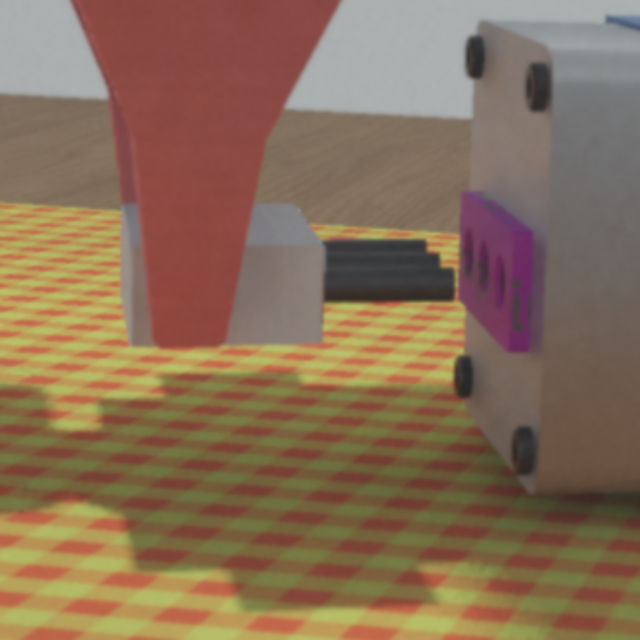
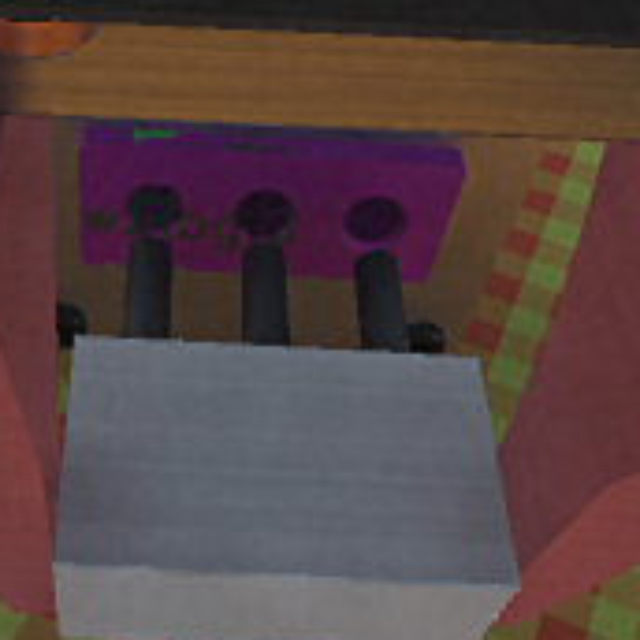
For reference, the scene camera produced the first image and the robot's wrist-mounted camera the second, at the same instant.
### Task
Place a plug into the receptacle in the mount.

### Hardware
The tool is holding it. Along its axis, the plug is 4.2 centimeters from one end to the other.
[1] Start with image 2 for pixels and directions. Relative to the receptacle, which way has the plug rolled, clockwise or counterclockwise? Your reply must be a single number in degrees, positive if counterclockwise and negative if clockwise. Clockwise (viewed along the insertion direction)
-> 0

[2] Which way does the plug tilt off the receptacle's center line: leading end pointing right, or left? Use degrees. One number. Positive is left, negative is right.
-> 0

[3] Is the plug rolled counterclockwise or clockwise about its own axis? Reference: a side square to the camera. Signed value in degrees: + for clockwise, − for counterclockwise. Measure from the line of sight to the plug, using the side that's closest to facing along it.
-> 9
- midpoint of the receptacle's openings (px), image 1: (483, 267)
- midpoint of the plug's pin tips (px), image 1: (438, 269)
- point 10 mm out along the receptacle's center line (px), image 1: (411, 267)
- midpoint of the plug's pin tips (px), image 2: (263, 259)
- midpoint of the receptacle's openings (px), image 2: (264, 218)
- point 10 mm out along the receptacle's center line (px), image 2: (266, 283)
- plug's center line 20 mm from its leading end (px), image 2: (268, 407)
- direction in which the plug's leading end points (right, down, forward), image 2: [0.03, -0.85, 0.52]
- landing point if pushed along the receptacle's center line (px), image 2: (261, 220)
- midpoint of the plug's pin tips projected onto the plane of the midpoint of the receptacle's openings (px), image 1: (483, 269)

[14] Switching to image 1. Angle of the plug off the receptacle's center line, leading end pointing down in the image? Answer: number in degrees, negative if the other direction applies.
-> -1

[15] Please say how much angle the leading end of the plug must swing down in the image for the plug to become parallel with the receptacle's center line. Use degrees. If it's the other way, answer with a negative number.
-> 1
